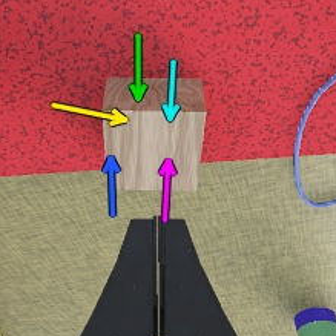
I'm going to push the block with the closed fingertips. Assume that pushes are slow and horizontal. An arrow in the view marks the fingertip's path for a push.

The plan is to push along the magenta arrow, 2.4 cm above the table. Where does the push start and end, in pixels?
From (164, 219) to (168, 160)

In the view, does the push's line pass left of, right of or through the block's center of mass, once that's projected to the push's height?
Right of it

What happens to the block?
It slides, and turns counterclockwise by about 5° (seen from above).
